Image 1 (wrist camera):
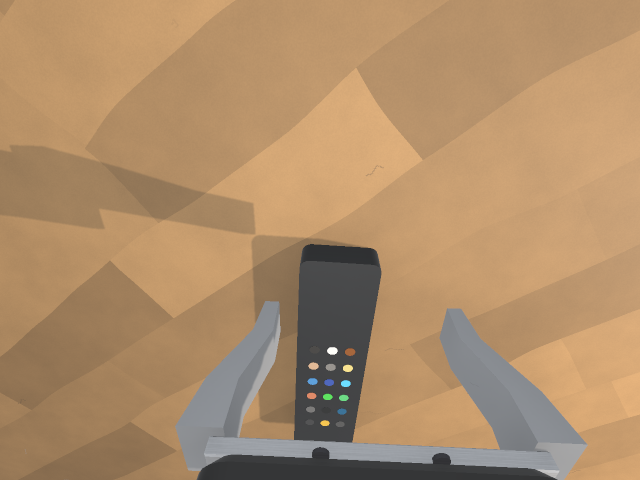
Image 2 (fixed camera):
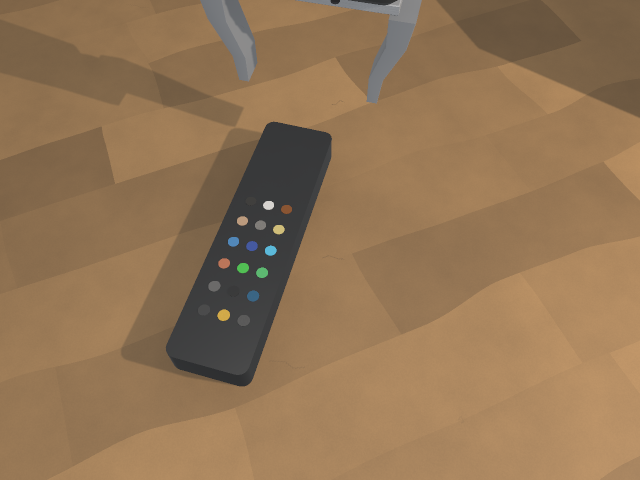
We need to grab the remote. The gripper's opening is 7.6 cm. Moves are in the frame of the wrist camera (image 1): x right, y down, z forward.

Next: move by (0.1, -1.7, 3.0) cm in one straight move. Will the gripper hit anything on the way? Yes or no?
No
